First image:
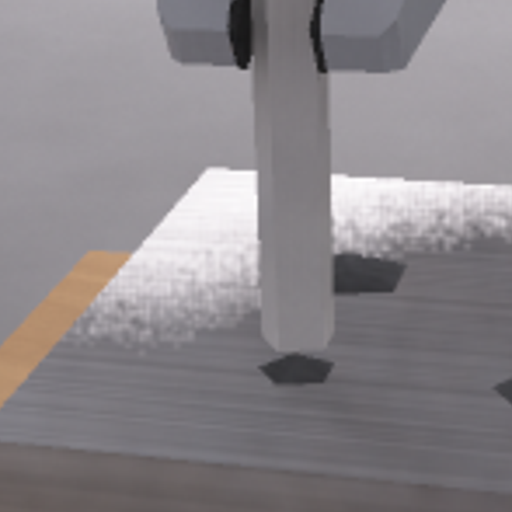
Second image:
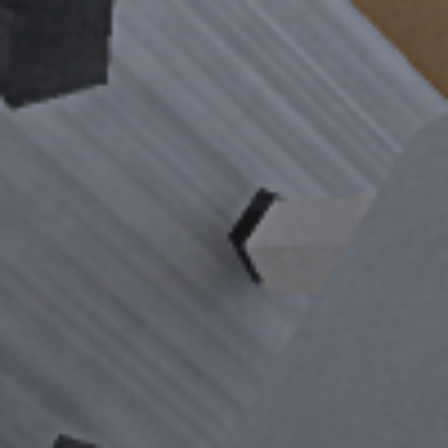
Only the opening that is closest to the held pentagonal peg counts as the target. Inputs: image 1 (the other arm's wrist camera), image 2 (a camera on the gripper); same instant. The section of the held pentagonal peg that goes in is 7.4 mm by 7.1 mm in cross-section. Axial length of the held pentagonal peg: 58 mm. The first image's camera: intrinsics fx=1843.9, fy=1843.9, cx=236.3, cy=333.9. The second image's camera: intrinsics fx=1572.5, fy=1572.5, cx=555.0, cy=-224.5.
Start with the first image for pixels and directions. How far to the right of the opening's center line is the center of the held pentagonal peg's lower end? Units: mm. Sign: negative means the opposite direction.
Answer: +0.2
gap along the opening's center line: 3.1 mm
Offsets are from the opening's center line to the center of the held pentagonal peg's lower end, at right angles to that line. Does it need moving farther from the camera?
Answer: No.
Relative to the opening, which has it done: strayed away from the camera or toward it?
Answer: away
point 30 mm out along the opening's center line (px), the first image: [291, 87]
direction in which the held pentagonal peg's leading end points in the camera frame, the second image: [-0.67, 0.22, 0.71]
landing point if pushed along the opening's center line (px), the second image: [264, 246]
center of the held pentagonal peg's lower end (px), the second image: [283, 246]
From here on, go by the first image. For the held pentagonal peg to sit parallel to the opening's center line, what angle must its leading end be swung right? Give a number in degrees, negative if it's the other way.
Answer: 0
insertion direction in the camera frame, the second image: [-0.67, 0.23, 0.71]
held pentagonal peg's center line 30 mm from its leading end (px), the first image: [290, 52]
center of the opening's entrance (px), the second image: [270, 236]
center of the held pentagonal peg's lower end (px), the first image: [299, 338]
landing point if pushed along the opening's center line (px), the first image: [299, 365]
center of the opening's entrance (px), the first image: [297, 370]
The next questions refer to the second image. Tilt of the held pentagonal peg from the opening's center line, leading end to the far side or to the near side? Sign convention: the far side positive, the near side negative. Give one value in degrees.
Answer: 0
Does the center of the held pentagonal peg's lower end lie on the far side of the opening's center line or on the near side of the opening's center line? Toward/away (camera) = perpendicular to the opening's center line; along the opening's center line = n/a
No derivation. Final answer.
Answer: near side
